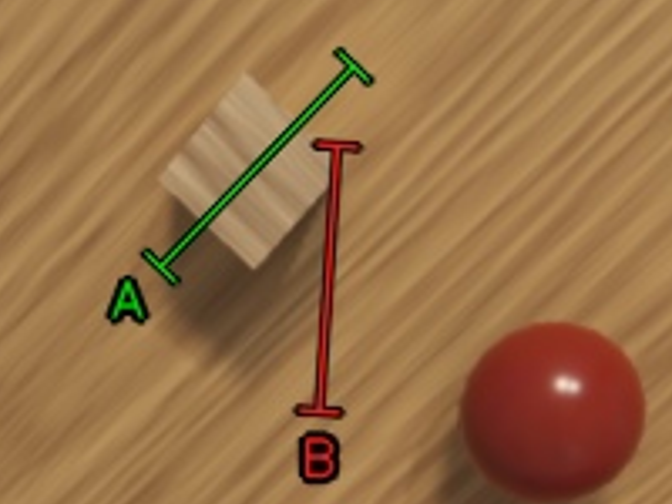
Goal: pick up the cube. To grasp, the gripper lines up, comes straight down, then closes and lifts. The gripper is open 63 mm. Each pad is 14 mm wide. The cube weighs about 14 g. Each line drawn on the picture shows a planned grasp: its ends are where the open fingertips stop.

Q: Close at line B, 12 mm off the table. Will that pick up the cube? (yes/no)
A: no
